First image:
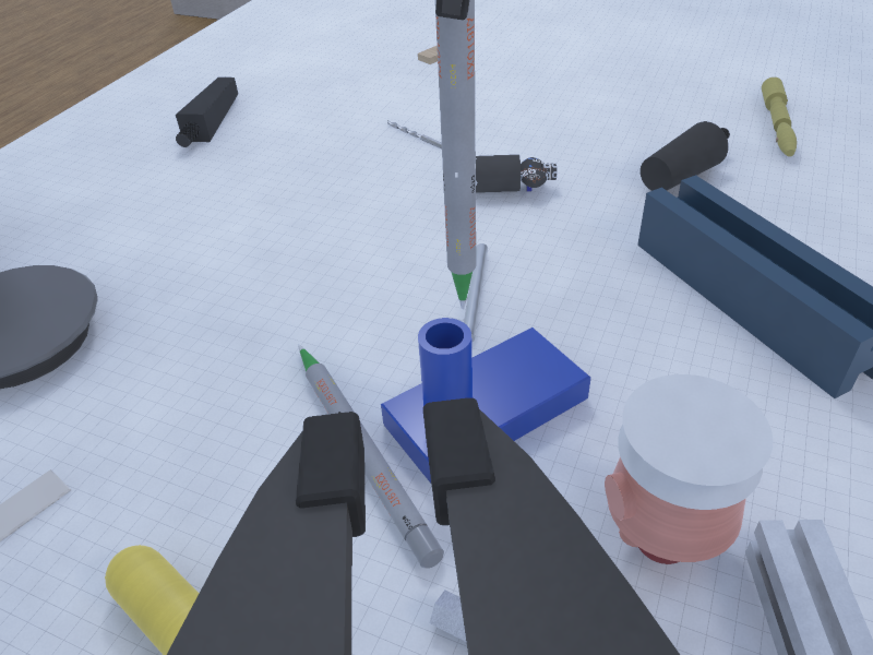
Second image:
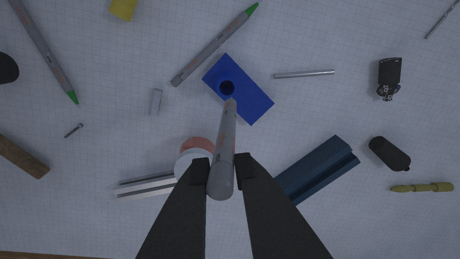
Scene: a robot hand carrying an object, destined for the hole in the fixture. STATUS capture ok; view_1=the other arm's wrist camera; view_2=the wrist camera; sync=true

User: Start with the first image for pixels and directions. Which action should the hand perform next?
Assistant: Swing the object's tail end 6° further from the camera, pivoting on its leading end. Shift the object 7 mm to the left and 2 mm nearer to the camera. Then guide it straight in.
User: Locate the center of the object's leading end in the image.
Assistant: [462, 308]
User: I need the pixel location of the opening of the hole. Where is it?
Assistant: [444, 335]
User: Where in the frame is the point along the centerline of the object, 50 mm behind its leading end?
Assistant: [459, 191]
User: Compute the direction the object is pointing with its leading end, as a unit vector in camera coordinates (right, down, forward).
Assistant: [0.04, 0.67, 0.74]
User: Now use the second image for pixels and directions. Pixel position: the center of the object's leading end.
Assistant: [231, 97]
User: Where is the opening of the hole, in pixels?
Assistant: [226, 88]
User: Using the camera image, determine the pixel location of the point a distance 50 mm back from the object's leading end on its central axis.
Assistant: [229, 116]
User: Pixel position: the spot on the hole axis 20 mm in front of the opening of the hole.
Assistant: [228, 92]
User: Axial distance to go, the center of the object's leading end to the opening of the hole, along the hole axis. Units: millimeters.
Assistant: 11 mm
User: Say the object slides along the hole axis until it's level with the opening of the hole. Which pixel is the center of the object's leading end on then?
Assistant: [230, 94]
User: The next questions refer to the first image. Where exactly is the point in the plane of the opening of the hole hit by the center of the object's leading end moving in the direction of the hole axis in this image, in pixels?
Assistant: [463, 331]
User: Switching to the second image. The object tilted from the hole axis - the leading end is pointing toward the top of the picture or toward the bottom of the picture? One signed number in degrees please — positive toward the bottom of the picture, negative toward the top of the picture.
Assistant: -1
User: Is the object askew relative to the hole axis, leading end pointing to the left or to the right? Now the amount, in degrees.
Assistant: Right, 5°
